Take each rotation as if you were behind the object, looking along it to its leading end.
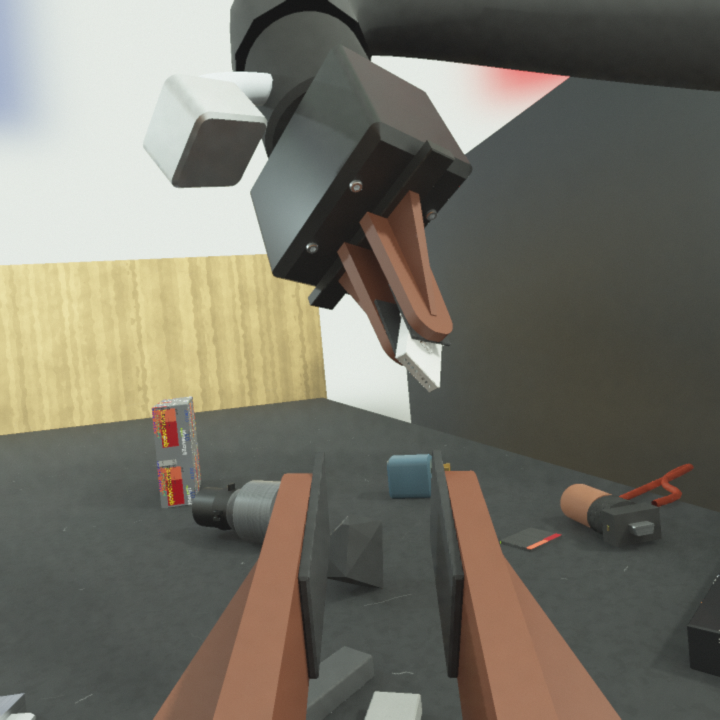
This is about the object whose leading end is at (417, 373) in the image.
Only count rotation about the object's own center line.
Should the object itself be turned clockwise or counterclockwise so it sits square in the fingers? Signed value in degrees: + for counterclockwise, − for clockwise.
-15
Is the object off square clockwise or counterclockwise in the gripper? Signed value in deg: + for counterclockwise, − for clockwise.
15
